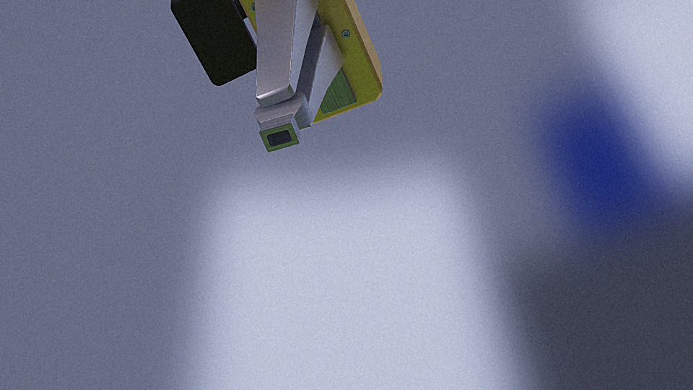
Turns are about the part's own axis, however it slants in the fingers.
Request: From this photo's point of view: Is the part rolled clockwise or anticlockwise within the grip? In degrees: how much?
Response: clockwise, 4.6 degrees
